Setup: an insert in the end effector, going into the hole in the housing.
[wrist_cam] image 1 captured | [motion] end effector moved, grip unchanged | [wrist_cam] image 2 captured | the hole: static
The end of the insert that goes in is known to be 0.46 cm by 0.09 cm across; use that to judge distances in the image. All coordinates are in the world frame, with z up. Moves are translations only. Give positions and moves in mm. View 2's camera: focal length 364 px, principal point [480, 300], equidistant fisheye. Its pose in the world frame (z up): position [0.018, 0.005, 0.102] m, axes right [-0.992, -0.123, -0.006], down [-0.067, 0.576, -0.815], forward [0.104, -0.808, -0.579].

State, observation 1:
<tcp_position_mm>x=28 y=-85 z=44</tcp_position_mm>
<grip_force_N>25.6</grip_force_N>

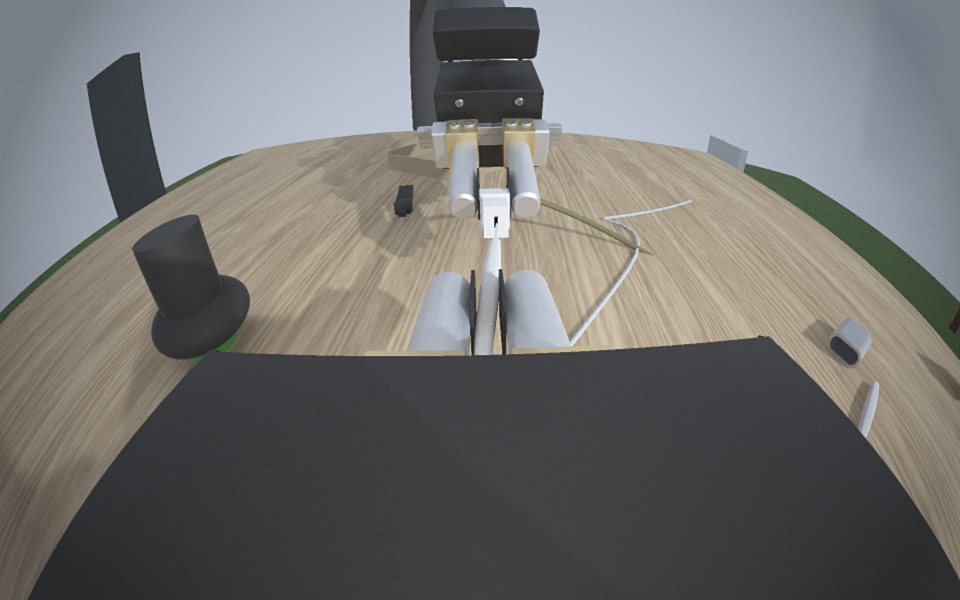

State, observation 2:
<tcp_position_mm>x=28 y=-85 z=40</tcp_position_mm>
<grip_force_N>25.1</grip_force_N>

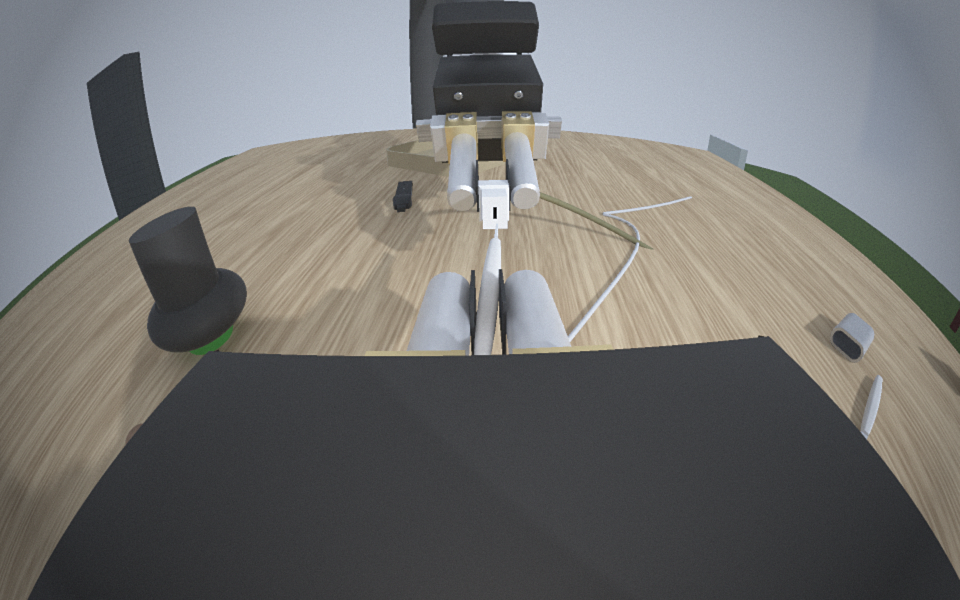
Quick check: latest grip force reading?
25.1 N
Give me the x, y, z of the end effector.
x=28 y=-85 z=40
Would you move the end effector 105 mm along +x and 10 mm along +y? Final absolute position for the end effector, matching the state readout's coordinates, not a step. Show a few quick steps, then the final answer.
Now at x=28 y=-85 z=40
Move by x=105 y=10 z=0
x: 28 + 105 = 133
y: -85 + 10 = -75
z: 40 + 0 = 40
Final answer: x=133 y=-75 z=40
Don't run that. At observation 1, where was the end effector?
x=28 y=-85 z=44
